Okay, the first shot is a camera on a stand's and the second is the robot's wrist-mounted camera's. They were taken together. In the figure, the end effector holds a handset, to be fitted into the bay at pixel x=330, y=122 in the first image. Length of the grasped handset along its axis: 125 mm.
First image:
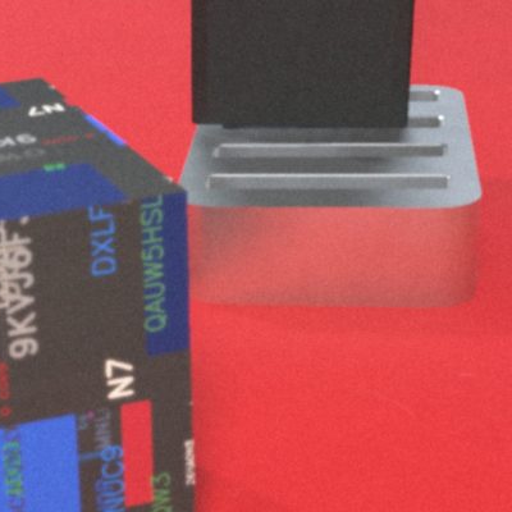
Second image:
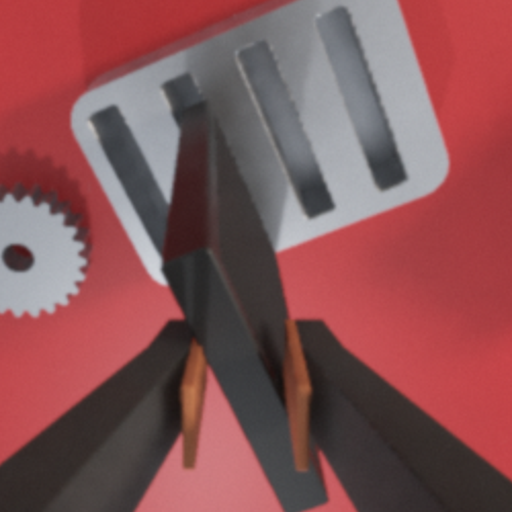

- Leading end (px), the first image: (298, 121)
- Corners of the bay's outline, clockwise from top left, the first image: (224, 117), (441, 116), (443, 127), (221, 128)
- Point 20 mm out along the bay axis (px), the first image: (331, 55)
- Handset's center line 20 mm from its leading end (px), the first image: (300, 54)
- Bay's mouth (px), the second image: (214, 164)
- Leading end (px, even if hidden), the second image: (231, 186)
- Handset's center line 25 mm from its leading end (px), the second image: (234, 211)
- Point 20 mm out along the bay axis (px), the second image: (212, 185)
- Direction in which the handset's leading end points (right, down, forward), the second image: [-0.05, -0.38, 0.92]
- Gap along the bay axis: 1 mm
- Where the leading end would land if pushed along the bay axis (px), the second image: (231, 185)
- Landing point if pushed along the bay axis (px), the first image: (298, 124)
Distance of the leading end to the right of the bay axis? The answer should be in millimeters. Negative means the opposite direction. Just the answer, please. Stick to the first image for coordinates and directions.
-9
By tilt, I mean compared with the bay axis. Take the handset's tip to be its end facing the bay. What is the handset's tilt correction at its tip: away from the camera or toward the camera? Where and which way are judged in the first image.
The tip needs 4° toward the camera.
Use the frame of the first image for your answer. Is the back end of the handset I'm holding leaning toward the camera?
Yes.
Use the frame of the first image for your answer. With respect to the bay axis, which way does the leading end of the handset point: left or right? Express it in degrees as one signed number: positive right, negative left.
-1
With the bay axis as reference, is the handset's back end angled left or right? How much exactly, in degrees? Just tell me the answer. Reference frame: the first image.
Right, 1°
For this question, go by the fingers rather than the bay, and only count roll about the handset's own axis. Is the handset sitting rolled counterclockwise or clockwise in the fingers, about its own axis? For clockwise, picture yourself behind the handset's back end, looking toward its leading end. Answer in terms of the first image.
Counterclockwise
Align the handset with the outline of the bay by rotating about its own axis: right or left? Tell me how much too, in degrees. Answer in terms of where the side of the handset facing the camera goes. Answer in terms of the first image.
Right, 1°
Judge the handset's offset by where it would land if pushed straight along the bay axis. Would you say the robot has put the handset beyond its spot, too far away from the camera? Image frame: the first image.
No
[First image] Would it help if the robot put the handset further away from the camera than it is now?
Yes
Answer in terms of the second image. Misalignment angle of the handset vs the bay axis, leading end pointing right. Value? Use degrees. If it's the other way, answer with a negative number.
-2
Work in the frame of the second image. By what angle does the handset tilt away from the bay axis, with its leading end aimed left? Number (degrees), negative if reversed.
2
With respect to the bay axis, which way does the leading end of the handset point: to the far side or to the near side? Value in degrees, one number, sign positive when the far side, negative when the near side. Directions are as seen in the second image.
3
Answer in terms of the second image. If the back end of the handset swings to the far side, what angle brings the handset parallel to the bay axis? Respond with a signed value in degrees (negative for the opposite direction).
3
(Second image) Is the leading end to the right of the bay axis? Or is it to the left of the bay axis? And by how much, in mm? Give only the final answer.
Right, 6 mm
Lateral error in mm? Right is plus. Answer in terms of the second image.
6 mm
